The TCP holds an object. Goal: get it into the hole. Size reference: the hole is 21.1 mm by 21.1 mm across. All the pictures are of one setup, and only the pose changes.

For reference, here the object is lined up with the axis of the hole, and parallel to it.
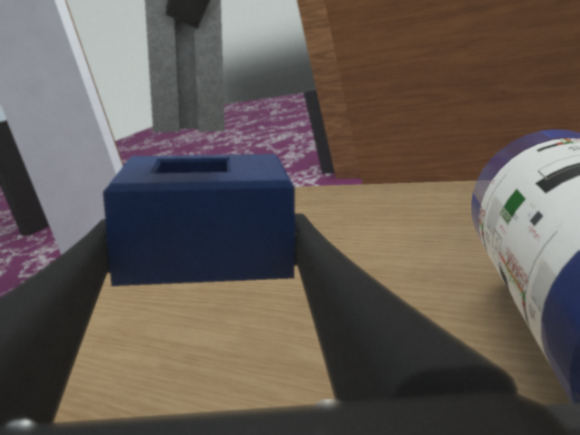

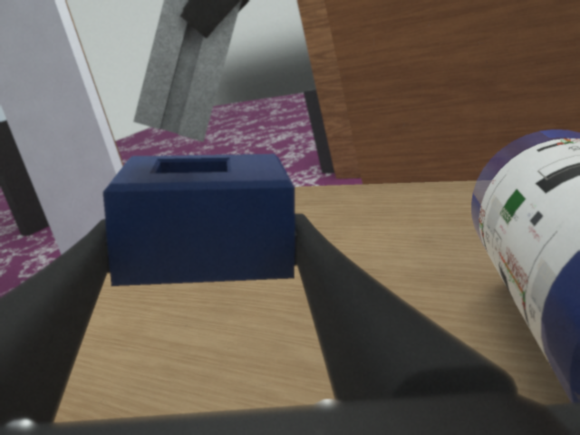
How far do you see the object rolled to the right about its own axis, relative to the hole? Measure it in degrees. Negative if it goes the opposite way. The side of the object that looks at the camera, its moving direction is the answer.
1
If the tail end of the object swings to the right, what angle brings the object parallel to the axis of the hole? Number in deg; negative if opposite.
-17
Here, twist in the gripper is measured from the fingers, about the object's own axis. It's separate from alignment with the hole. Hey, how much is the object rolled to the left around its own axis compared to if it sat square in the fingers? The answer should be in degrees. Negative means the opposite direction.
0

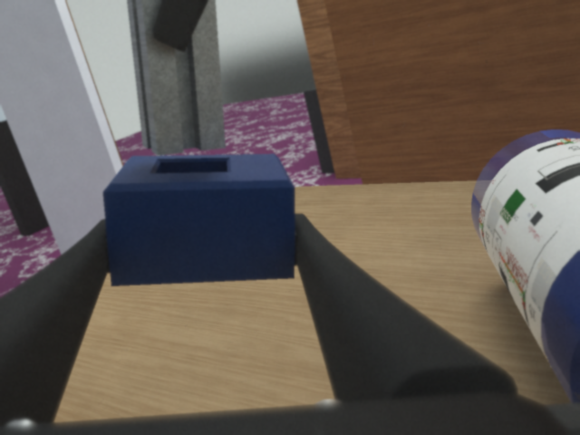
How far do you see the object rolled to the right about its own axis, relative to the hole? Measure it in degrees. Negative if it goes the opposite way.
19
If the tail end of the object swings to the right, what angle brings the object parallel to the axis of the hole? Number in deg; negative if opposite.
2
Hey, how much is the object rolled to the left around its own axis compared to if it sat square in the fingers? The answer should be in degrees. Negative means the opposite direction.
-19

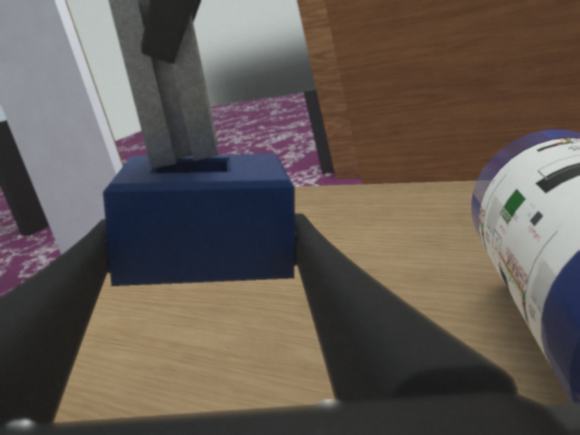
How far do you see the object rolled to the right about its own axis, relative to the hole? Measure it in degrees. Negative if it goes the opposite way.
0
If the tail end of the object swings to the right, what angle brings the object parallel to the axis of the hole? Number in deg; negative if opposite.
10
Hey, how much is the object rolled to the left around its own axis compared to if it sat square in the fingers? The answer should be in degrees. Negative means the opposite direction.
0

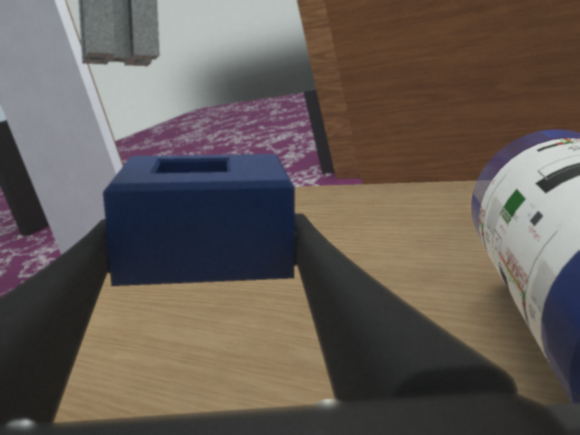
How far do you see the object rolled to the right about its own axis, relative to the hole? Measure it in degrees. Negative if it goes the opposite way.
17
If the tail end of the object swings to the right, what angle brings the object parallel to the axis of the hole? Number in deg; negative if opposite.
-1

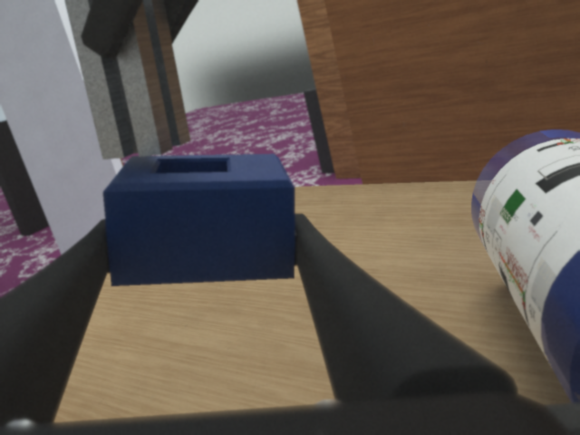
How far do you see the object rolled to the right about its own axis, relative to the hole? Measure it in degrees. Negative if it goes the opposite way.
-23
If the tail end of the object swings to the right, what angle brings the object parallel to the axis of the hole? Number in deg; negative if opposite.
8
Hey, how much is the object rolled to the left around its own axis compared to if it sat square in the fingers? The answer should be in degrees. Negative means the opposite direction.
1

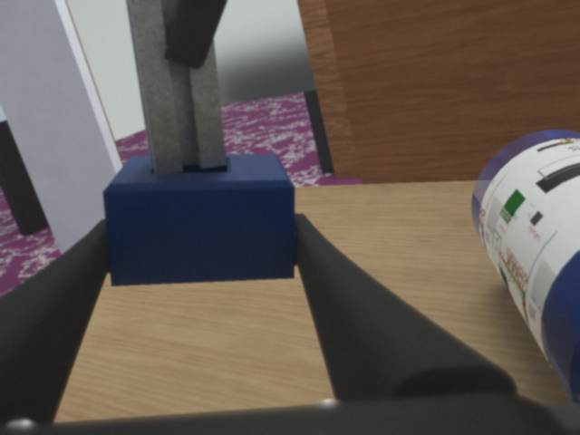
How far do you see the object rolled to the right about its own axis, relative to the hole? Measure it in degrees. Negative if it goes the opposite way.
11
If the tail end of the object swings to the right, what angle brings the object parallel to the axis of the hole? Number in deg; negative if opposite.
4
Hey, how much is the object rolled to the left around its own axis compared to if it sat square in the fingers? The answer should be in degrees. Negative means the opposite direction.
6

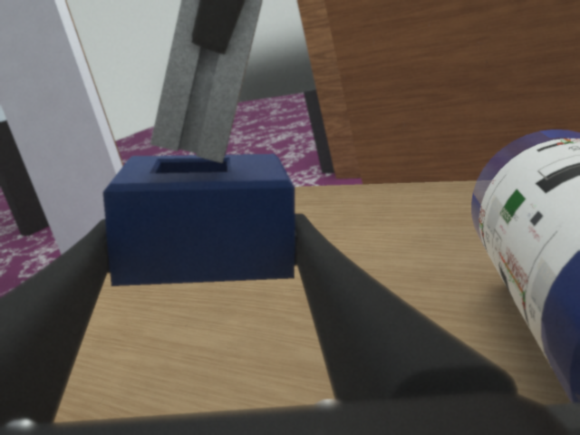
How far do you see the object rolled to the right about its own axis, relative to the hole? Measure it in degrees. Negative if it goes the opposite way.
-4
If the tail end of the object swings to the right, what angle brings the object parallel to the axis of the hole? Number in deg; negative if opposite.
-15
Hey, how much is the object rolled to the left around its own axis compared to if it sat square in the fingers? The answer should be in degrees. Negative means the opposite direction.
1
